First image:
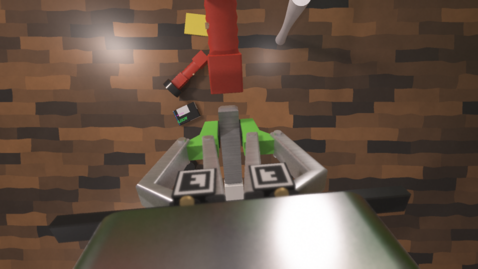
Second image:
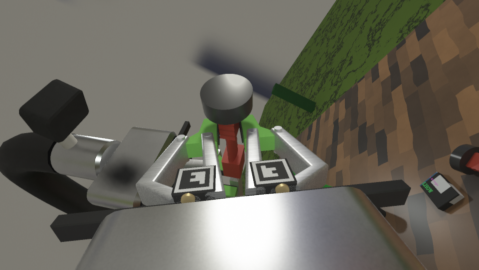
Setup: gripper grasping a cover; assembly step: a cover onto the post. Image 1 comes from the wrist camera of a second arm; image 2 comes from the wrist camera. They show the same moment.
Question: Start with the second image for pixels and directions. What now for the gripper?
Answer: It's lined up and straight, so guide it straight on.

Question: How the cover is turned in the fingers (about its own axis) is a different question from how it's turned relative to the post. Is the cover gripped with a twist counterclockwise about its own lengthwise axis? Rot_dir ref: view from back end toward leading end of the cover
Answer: No
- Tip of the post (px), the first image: (227, 106)
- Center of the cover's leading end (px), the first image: (226, 90)
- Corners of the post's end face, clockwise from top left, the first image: (220, 106), (234, 105), (235, 107), (220, 108)
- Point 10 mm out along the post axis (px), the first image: (226, 91)
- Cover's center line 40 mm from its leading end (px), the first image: (221, 21)
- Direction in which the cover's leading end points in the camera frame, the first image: [0.05, 0.90, 0.43]
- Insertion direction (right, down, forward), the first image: [0.05, 0.90, 0.43]
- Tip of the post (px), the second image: (235, 173)
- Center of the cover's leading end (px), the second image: (234, 167)
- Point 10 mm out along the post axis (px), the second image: (234, 168)
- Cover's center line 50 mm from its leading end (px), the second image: (230, 131)
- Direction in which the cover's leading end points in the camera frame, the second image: [0.04, 0.64, 0.77]
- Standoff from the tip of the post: 10.8 mm
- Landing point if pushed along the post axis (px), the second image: (235, 174)
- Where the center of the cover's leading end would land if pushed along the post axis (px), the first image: (228, 106)
